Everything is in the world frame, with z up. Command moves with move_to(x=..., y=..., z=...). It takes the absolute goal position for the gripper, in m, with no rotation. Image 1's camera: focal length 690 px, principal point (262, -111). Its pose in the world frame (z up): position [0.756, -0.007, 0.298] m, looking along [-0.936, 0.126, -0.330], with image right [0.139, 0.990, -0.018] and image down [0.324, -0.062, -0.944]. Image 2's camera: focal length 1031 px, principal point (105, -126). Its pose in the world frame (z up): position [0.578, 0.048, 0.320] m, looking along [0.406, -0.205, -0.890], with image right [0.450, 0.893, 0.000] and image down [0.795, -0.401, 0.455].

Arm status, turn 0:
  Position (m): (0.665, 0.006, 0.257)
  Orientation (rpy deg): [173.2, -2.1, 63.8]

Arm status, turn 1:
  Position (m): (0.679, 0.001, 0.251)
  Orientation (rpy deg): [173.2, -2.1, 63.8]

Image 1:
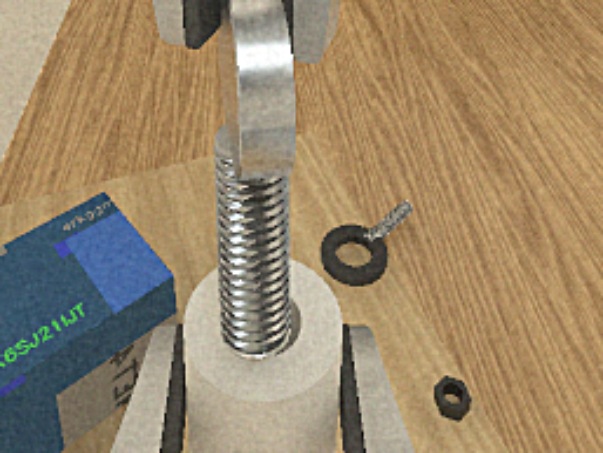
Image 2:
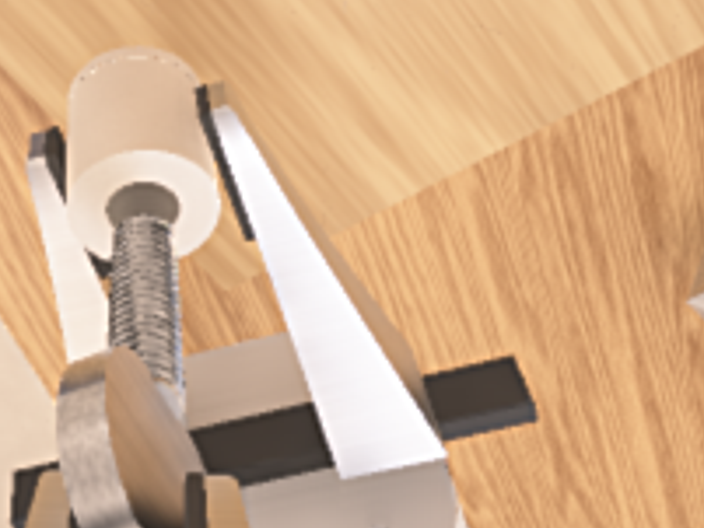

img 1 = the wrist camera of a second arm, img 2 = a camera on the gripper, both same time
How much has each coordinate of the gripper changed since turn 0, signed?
(0.014, -0.005, -0.006)

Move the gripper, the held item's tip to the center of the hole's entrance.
move_to(x=0.676, y=0.002, z=0.249)

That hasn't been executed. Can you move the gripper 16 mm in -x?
move_to(x=0.663, y=0.001, z=0.251)

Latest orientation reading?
[173.2, -2.1, 63.8]
